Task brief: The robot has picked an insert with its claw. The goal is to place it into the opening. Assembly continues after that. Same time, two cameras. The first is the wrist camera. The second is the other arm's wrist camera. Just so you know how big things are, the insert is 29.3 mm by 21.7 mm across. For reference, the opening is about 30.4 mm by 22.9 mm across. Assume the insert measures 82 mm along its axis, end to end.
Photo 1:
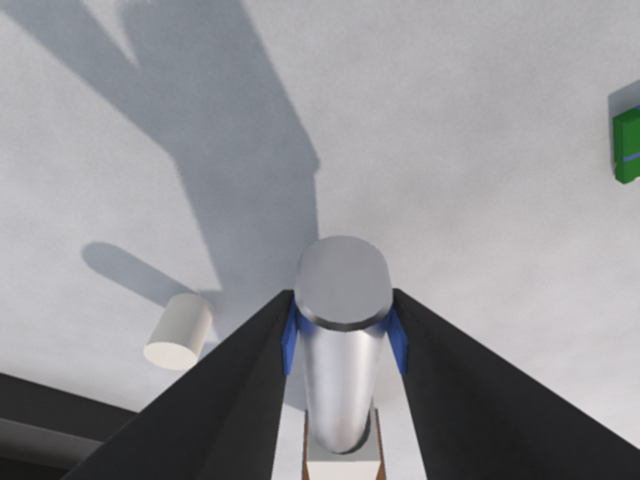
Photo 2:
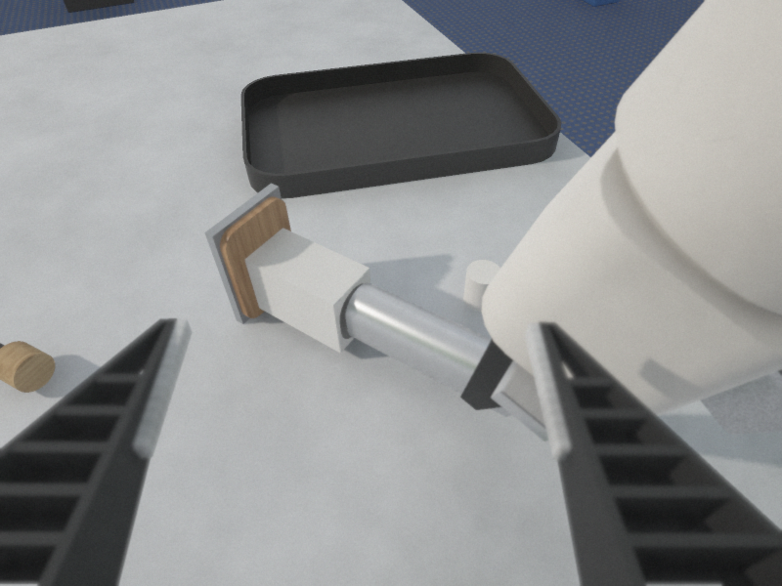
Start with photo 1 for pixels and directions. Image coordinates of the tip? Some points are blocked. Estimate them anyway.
(336, 411)
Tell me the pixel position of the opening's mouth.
(341, 410)
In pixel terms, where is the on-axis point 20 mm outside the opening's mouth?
(342, 387)
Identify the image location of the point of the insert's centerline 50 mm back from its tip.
(339, 346)
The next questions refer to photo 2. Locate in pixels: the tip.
(358, 309)
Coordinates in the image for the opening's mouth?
(355, 311)
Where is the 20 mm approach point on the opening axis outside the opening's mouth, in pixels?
(391, 329)
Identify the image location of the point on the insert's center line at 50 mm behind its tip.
(452, 355)
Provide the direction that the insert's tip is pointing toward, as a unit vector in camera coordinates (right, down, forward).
[-0.82, -0.38, 0.43]
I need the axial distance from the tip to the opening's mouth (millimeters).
0.7 mm
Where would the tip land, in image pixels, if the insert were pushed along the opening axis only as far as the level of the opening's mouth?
(357, 308)
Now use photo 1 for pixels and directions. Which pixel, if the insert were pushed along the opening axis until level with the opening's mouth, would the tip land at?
(336, 411)
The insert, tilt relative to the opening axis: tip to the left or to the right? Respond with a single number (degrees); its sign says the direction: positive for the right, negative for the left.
-0.9
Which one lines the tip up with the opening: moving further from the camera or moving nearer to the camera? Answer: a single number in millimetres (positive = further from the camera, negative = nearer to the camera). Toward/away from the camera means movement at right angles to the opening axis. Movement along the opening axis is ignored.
0.5
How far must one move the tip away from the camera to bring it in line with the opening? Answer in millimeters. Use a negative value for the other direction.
0.5
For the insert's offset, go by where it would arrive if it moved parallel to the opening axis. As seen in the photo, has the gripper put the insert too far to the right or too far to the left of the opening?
It has put it too far to the left.
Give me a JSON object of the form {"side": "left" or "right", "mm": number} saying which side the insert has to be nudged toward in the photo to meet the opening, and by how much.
{"side": "right", "mm": 2.0}
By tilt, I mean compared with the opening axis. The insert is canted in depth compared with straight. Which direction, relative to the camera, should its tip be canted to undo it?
Toward the camera
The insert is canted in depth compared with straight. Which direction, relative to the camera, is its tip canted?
Away from the camera
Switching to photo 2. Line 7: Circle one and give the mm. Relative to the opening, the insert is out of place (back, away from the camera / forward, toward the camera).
Back, away from the camera, 0.8 mm
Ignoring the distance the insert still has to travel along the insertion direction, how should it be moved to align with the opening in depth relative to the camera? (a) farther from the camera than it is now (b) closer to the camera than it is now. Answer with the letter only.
b
